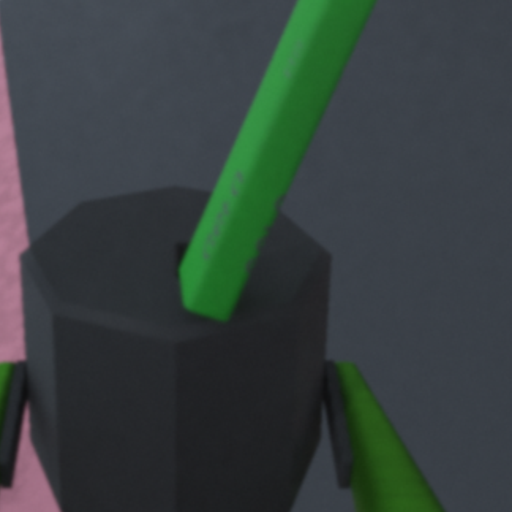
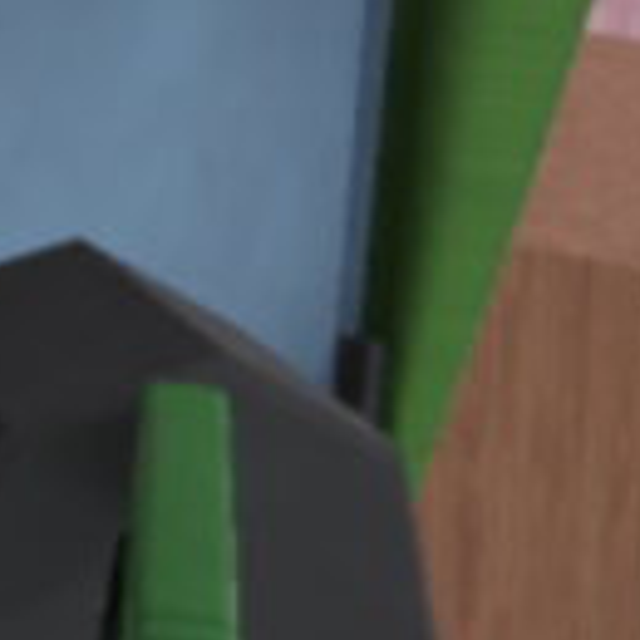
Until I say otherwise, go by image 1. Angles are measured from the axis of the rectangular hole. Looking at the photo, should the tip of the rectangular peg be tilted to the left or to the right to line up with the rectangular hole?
To the right.

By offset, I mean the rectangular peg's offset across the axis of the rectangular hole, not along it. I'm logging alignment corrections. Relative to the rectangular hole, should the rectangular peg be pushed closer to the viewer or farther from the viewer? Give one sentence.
It should be pushed farther from the viewer.

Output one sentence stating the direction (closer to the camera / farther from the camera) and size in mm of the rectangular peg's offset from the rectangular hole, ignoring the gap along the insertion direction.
The rectangular peg is 9.2 mm closer to the camera.

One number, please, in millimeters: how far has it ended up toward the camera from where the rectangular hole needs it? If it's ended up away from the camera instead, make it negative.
+9.2 mm

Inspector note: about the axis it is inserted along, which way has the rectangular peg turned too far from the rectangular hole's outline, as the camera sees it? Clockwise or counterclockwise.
counterclockwise

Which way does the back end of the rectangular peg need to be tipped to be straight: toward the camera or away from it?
The back end needs to be tipped toward the camera.

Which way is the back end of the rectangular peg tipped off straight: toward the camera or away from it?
The back end is tipped away from the camera.

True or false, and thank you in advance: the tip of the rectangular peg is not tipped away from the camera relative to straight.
True
